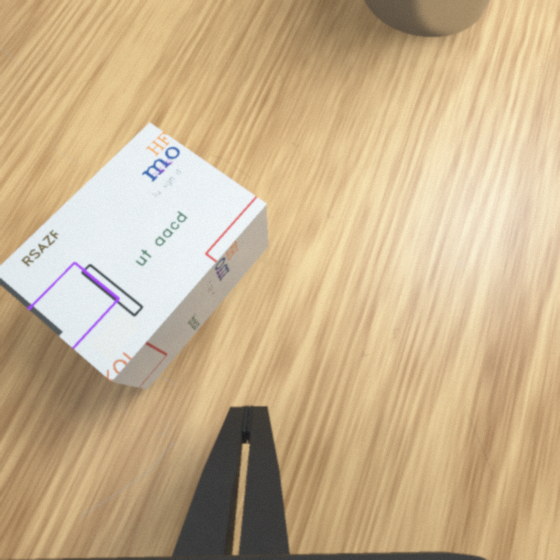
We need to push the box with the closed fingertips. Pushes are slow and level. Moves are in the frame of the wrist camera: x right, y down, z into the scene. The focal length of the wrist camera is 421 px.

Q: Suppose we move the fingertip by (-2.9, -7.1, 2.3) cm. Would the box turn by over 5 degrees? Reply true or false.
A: true

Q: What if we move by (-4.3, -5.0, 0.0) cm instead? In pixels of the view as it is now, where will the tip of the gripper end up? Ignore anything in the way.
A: (133, 275)
